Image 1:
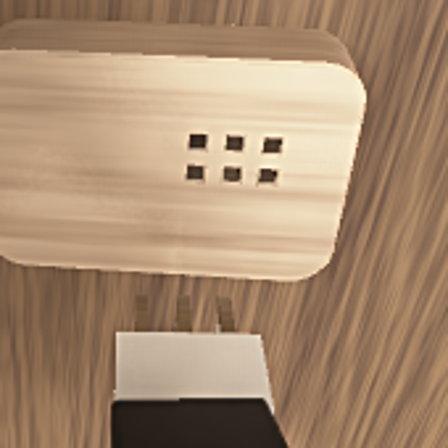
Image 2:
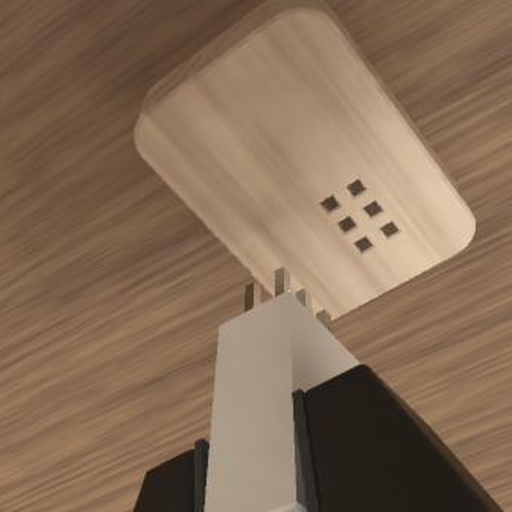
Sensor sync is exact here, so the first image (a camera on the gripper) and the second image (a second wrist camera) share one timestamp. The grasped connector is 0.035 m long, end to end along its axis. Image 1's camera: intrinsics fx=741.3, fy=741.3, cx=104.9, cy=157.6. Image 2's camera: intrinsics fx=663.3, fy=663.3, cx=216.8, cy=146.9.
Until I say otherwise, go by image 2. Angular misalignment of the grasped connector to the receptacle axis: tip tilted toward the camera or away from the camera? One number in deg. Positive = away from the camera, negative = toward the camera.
-5

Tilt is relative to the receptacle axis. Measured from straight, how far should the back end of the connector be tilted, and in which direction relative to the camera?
5°, toward the camera

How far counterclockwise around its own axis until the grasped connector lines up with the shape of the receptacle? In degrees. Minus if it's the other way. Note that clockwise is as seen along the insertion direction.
0

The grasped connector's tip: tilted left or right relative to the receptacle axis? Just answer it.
Right

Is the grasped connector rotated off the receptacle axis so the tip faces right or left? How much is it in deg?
2° right
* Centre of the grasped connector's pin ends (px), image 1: (181, 313)
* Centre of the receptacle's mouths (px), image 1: (233, 160)
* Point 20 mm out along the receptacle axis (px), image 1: (243, 253)
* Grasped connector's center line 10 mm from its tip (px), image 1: (186, 380)
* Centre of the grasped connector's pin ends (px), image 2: (288, 300)
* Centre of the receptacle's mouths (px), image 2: (360, 217)
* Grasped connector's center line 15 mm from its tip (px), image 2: (291, 390)
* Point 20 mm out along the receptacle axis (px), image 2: (381, 297)
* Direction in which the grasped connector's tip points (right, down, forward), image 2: [0.06, -0.54, 0.84]
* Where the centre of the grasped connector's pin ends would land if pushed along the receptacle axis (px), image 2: (282, 224)
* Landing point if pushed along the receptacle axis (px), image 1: (181, 221)

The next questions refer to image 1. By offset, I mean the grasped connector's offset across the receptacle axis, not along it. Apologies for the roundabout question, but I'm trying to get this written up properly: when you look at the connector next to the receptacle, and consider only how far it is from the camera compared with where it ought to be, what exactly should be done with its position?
Move it closer to the camera

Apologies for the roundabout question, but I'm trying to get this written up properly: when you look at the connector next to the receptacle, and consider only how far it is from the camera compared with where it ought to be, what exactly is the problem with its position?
It's too far from the camera

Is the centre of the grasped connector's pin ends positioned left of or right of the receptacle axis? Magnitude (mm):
7.8 mm left

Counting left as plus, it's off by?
7.8 mm
